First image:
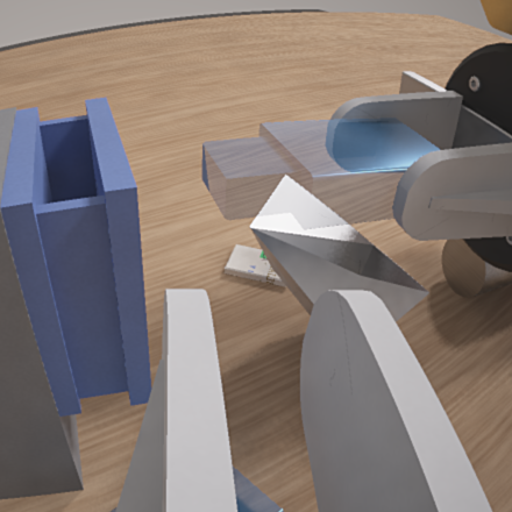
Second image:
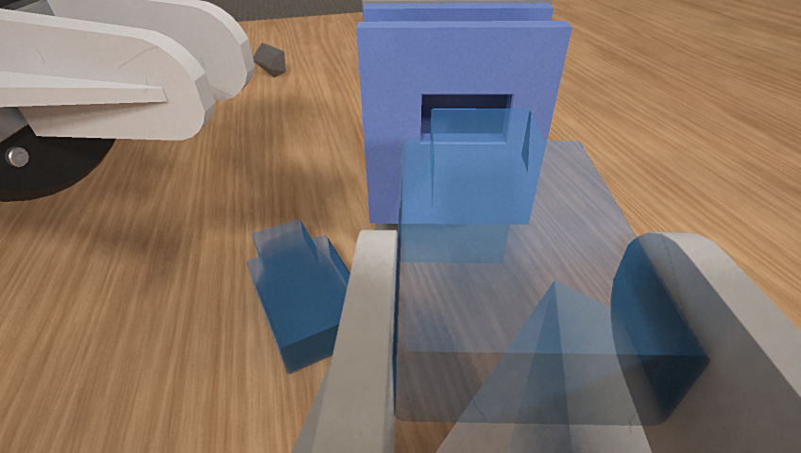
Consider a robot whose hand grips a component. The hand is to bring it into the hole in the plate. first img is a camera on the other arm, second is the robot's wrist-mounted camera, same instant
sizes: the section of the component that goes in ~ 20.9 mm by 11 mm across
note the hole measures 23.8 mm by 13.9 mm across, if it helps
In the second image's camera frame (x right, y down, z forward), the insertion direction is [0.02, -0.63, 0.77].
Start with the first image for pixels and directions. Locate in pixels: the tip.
(213, 179)

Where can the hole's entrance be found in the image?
(125, 219)

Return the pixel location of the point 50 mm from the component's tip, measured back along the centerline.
(385, 164)

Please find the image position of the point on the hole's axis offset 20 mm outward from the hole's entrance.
(204, 208)

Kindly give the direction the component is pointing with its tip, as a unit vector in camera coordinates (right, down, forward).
[-0.99, 0.15, -0.08]

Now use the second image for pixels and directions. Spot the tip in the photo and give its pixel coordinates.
(477, 130)

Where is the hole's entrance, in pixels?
(464, 120)

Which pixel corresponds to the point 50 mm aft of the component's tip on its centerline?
(517, 303)

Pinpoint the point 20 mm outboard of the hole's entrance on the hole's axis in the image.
(472, 157)

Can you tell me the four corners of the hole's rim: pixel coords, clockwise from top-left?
(421, 95), (512, 95), (505, 142), (420, 142)

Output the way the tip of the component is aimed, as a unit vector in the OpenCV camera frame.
[0.02, -0.64, 0.77]

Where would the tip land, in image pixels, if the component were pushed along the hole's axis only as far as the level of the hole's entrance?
(467, 91)

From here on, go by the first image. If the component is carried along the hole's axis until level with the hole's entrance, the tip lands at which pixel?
(122, 190)

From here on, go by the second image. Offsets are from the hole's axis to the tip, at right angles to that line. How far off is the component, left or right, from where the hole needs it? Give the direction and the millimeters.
2.4 mm right

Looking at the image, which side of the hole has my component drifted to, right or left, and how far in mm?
Right, 2.4 mm

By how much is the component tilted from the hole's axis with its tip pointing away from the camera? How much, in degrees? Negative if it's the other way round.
0

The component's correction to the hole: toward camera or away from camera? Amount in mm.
Away from camera, 7.7 mm.

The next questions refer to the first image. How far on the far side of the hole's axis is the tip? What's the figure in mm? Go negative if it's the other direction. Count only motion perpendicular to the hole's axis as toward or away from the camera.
-4.0
